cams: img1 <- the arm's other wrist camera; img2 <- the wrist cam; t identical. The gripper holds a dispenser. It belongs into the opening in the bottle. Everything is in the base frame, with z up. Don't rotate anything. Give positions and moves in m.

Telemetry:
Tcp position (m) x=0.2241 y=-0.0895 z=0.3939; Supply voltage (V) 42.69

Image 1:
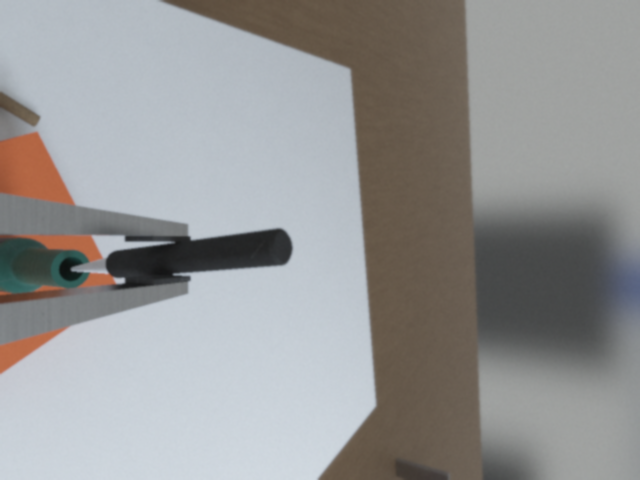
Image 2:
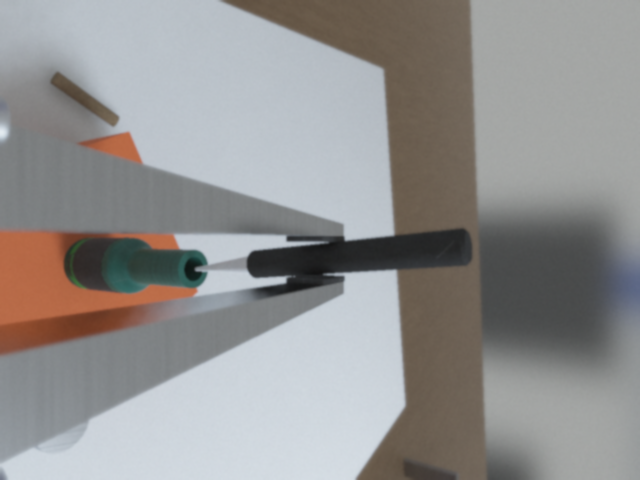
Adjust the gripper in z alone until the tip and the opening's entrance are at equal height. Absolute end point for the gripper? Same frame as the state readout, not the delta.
x=0.2241 y=-0.0895 z=0.3914
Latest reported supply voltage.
42.69 V
